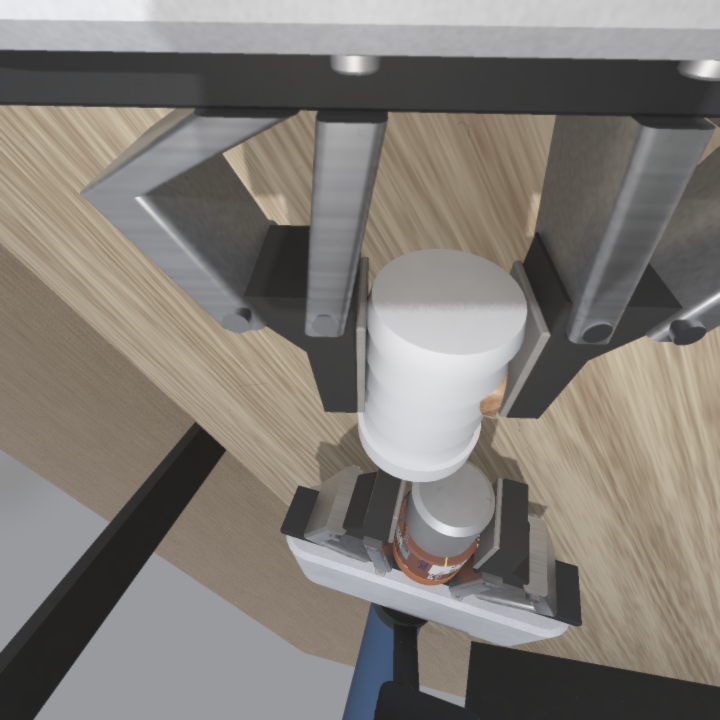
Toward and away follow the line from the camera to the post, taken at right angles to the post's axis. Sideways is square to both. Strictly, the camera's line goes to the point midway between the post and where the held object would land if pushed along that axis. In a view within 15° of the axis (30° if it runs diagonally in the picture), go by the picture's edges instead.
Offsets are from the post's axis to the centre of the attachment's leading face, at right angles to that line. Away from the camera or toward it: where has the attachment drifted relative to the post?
Away from it
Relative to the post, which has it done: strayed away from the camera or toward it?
away
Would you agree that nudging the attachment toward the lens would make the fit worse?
No
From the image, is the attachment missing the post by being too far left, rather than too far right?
Yes
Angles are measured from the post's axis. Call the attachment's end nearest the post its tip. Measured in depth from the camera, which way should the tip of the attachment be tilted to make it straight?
Toward the camera
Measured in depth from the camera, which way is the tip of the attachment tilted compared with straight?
Away from the camera
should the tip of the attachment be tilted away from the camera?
no
